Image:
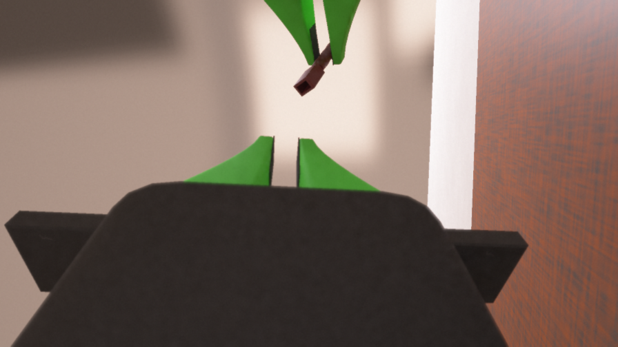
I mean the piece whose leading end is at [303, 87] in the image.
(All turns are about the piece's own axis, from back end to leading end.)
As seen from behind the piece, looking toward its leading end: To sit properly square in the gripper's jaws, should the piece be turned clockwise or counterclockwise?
Counterclockwise

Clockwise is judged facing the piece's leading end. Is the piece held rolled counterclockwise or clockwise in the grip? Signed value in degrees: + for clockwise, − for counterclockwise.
-32

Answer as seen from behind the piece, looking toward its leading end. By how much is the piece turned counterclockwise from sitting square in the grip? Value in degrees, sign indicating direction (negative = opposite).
-32

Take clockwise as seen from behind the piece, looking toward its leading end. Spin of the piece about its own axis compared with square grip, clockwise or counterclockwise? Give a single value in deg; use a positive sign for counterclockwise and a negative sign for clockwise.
-32
